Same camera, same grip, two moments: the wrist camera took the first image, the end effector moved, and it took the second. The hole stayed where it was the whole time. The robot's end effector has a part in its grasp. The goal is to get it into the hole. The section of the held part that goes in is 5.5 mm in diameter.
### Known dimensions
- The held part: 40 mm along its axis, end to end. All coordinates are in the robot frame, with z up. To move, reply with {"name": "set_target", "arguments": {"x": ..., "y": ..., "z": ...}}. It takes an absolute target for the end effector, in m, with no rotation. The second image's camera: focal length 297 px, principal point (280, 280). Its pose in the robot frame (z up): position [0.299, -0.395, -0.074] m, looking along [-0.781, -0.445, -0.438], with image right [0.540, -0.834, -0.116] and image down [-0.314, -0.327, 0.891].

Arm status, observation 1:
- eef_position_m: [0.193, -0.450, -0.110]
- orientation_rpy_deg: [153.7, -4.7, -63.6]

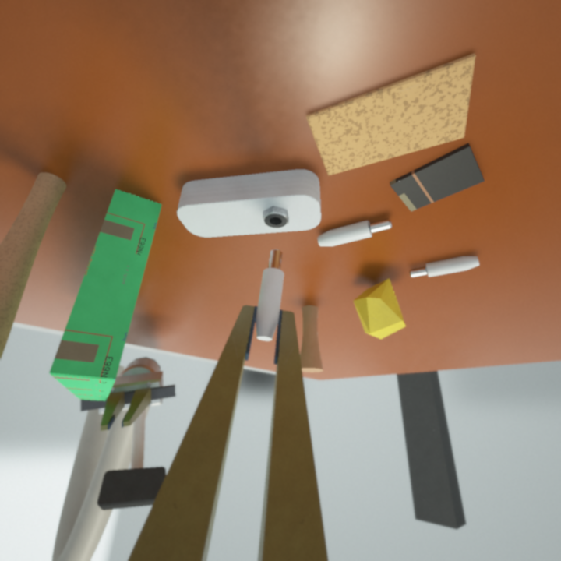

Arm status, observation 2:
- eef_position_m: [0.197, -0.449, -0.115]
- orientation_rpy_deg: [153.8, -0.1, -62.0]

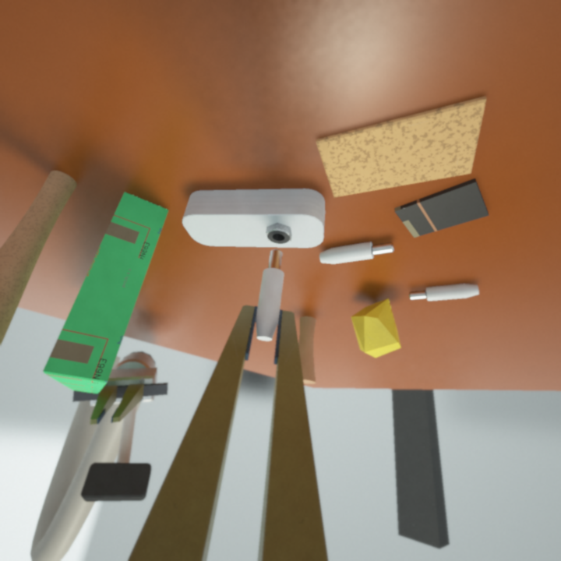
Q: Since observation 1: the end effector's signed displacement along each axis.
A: [0.004, 0.001, -0.005]
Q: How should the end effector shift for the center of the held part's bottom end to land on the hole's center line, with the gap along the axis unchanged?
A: {"name": "set_target", "arguments": {"x": 0.197, "y": -0.449, "z": -0.115}}
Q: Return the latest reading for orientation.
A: [153.8, -0.1, -62.0]
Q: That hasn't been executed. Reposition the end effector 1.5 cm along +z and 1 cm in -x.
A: {"name": "set_target", "arguments": {"x": 0.187, "y": -0.449, "z": -0.100}}
